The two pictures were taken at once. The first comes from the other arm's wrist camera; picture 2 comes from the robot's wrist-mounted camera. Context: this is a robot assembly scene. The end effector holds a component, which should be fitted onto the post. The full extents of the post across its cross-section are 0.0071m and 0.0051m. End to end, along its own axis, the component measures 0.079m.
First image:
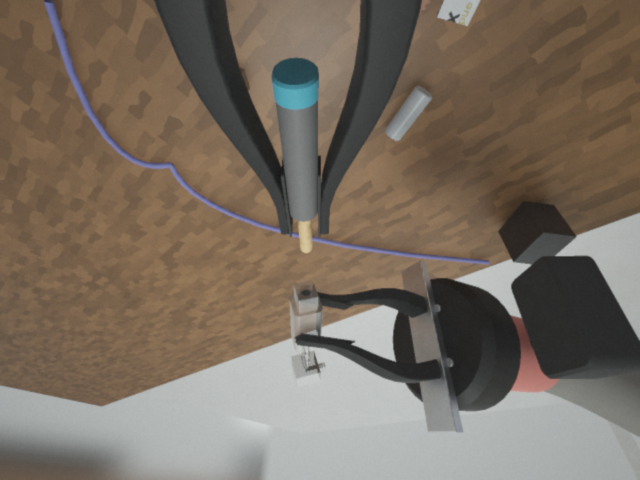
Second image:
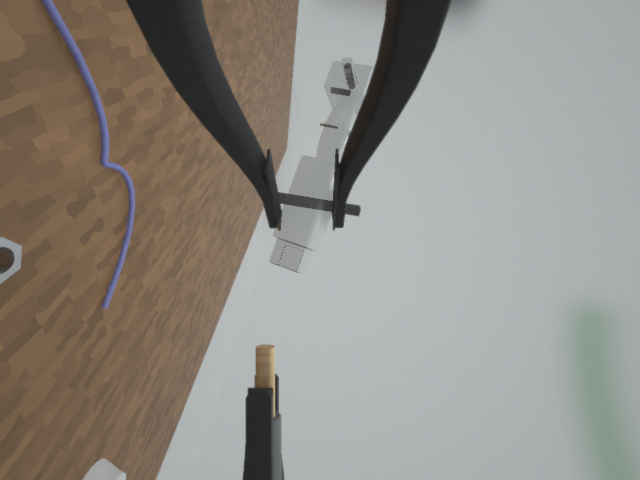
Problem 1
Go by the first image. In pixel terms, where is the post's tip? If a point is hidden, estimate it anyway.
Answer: [306, 245]
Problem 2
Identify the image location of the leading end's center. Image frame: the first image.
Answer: [305, 289]
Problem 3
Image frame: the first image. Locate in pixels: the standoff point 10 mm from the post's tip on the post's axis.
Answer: [307, 257]
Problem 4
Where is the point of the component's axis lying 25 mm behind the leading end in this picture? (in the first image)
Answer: [305, 321]
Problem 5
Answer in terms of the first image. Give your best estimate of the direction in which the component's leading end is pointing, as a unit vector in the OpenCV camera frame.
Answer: [0.03, -0.79, -0.62]
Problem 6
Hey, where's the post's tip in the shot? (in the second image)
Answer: [265, 346]
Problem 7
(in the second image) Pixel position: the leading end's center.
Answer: [287, 268]
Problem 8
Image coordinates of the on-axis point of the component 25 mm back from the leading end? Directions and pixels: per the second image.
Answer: [309, 206]
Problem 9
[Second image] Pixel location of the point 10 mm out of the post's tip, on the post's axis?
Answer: [265, 319]
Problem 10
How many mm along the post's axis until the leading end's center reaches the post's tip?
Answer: 29 mm
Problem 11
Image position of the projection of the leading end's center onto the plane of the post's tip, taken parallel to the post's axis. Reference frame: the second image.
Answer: [287, 345]
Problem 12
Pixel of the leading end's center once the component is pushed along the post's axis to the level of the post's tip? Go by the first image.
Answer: [303, 262]
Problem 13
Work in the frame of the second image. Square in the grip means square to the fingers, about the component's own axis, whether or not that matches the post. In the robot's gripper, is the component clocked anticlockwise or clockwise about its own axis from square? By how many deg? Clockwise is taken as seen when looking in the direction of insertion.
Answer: 16° clockwise
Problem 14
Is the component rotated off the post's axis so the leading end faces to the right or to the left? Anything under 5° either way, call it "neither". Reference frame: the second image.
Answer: left
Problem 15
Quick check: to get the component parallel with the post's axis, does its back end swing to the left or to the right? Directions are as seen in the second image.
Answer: left
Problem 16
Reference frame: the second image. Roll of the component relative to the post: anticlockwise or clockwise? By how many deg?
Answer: 16° clockwise
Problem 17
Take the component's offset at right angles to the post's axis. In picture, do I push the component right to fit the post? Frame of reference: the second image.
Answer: No
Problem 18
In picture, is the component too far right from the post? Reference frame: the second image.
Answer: Yes
